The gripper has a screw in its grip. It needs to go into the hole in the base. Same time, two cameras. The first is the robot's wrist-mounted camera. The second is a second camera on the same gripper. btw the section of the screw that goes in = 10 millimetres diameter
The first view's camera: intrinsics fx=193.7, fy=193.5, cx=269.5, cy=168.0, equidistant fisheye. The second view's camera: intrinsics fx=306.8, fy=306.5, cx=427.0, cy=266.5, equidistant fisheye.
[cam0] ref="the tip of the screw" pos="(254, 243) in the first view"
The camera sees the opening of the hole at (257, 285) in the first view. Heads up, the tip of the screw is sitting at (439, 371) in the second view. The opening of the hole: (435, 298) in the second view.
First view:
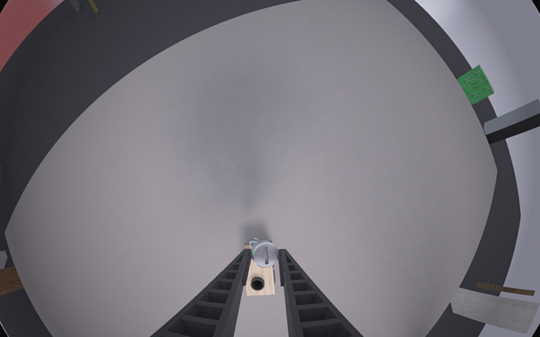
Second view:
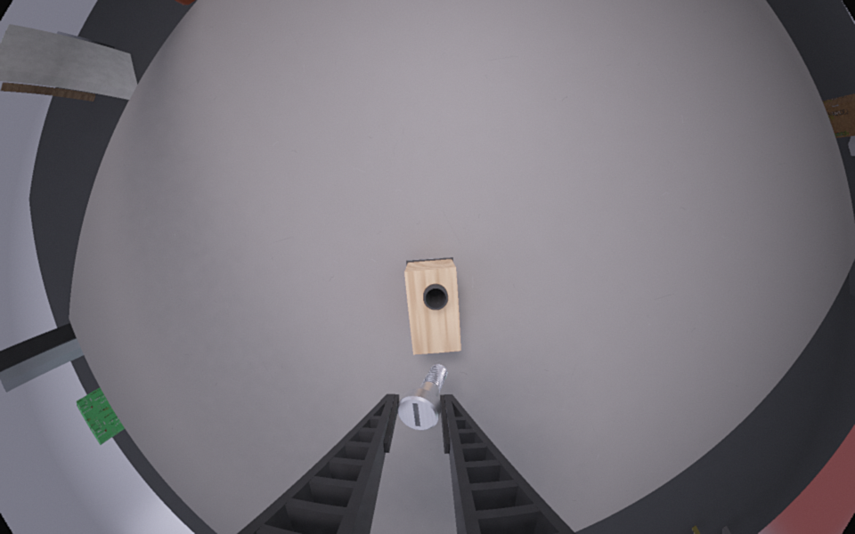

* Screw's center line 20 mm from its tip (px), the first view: (259, 248)
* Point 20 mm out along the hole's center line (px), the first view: (255, 294)
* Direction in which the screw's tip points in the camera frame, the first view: [-0.27, 0.16, 0.95]
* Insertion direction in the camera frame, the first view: [0.00, 0.17, 0.99]
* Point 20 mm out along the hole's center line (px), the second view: (436, 310)
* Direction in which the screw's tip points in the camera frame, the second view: [0.27, -0.16, 0.95]
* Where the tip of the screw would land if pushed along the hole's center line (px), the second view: (439, 370)
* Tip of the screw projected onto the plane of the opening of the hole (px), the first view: (254, 242)
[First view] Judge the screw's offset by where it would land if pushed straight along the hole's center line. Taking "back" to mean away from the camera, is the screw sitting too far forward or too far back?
too far forward
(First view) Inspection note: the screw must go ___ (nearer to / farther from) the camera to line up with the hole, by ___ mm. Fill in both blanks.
Farther from, 41 mm
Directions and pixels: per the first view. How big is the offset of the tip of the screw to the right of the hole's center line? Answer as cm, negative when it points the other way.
-1.1
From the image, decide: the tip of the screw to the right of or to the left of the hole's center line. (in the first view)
Left
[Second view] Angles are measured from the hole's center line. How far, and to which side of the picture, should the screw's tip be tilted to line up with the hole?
15° to the left
